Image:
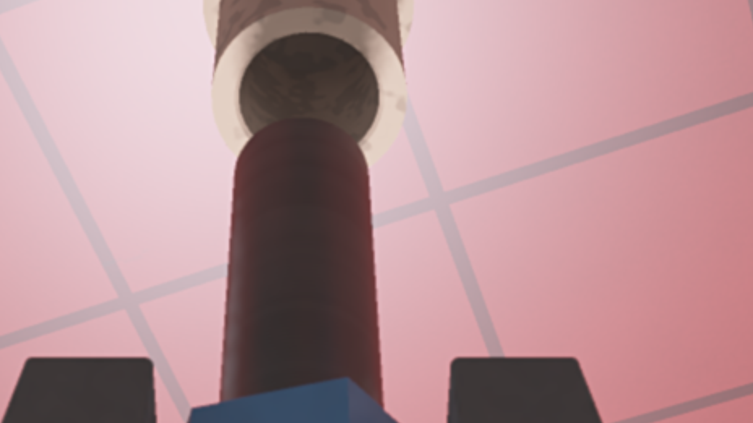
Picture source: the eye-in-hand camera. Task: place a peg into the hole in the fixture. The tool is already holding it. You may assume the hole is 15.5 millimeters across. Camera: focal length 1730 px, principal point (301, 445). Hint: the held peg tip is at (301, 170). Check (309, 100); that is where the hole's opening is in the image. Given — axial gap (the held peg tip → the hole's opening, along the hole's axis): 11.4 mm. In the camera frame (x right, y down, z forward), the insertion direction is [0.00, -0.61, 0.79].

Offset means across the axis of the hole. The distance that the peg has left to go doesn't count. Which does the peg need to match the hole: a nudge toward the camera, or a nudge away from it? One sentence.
It needs a nudge toward the camera.
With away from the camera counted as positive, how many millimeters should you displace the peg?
-2 mm
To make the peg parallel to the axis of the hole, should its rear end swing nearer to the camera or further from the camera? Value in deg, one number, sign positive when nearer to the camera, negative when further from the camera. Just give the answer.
0.0
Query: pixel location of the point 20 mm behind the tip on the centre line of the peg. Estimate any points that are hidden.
(301, 271)
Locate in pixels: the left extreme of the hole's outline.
(238, 100)
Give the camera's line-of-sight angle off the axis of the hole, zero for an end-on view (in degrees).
26.4
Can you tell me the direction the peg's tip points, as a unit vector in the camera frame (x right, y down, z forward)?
[0.00, -0.61, 0.79]
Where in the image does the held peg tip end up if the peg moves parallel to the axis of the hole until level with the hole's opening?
(301, 119)
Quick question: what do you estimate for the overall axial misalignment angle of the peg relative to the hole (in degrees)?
0.0
